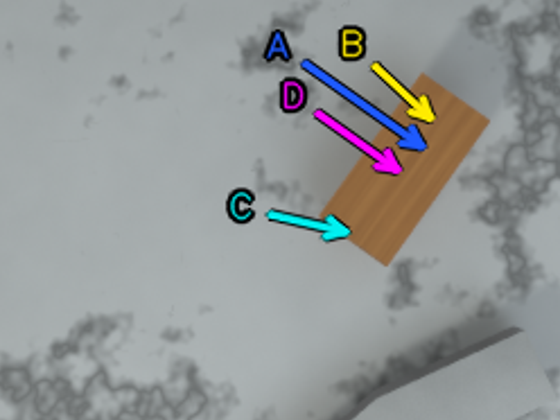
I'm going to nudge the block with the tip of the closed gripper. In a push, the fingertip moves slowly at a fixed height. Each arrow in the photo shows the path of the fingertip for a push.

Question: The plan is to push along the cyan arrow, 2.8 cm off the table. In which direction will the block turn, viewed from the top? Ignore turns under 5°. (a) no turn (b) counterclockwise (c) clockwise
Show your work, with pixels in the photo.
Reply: The push goes from [270, 214] to [345, 231].
In the photo, it goes mostly right.
The center of mass is at [402, 172].
The push's line passes below the center of mass.
Pushing right, below the center of mass, turns it counterclockwise.
Answer: b
